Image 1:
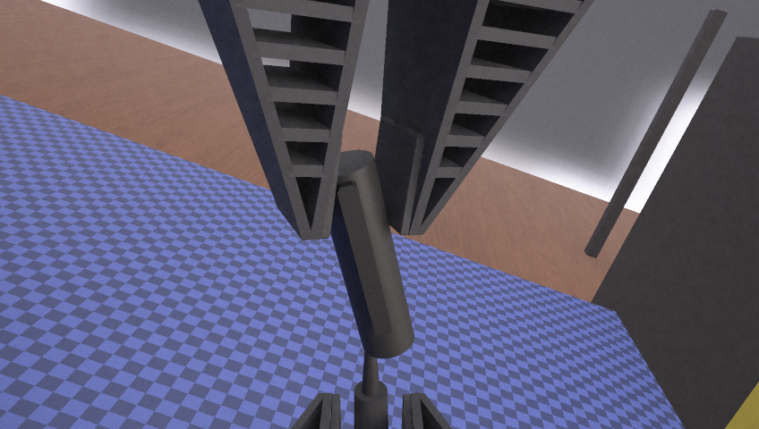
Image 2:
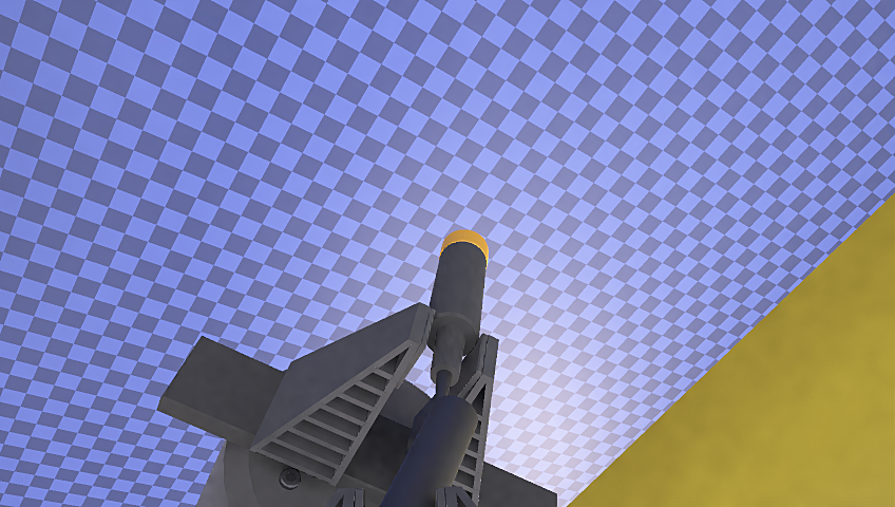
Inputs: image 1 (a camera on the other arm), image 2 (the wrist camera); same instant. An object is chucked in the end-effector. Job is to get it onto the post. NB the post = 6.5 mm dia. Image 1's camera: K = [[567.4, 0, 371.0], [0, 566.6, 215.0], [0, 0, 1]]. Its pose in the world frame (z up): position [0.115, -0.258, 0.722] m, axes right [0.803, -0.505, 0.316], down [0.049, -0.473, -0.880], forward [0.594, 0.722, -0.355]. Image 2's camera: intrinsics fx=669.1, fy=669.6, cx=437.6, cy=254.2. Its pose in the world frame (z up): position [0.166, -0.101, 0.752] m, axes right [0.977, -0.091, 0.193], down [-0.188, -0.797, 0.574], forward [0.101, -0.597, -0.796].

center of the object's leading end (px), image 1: [388, 341]
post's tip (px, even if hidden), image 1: [370, 348]
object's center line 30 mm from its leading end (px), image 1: [348, 185]
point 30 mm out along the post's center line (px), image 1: [368, 183]
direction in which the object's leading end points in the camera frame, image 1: [0.21, 0.87, 0.45]
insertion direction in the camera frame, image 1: [0.01, 0.92, 0.40]
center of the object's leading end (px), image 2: [455, 414]
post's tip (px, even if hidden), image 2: [439, 405]
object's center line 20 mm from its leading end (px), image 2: [418, 492]
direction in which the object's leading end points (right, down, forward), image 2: [0.32, -0.43, 0.84]
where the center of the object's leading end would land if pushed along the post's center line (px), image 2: [455, 410]
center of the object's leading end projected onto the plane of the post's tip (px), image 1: [388, 346]
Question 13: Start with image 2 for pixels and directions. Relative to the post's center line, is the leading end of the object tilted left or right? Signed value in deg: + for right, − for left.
12
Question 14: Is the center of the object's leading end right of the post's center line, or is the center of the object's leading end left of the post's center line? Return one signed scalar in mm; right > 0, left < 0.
3.2
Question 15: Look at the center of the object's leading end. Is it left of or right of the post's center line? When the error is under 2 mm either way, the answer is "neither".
right
